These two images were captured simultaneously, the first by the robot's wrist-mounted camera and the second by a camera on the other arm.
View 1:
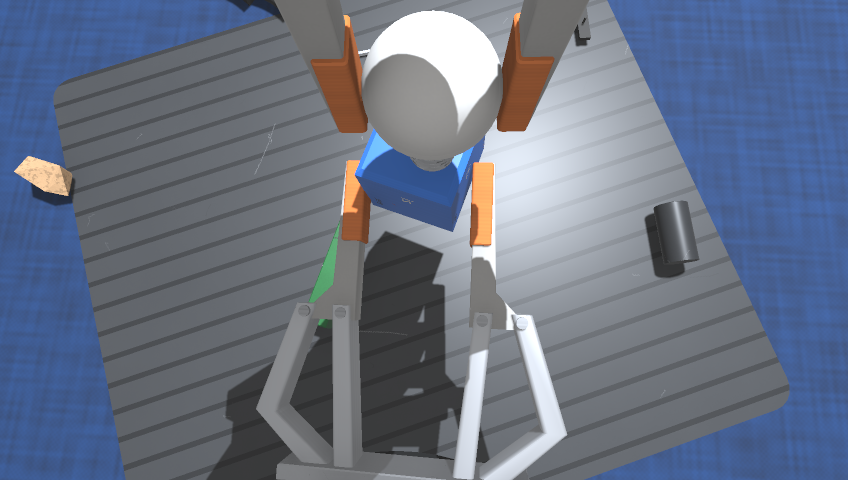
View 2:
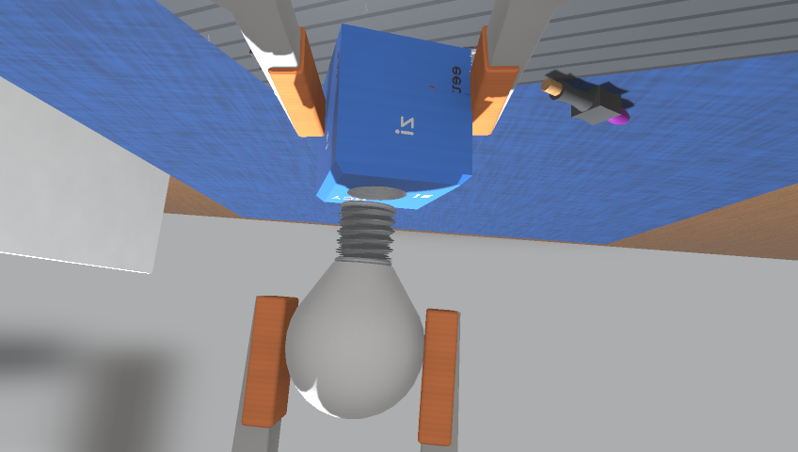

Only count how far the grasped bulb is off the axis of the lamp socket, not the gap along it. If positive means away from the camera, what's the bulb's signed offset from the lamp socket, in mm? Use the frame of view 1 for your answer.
-7.0 mm
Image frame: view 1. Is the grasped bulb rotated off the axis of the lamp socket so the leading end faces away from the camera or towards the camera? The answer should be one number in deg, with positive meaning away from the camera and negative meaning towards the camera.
-1
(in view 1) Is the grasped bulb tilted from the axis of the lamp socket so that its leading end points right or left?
Left
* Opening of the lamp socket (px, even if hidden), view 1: [428, 139]
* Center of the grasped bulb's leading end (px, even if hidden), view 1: [432, 150]
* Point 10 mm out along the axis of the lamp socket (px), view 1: [426, 126]
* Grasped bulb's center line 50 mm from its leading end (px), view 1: [431, 65]
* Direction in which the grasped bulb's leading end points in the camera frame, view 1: [0.02, 0.24, 0.97]
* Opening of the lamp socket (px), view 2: [377, 193]
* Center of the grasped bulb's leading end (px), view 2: [368, 206]
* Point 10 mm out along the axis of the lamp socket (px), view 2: [376, 225]
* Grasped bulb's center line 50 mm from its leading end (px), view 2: [352, 383]
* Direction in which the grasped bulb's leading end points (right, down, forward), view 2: [0.08, -0.99, 0.14]
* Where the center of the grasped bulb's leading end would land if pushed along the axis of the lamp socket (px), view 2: [368, 188]
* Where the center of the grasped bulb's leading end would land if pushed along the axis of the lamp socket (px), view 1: [433, 156]
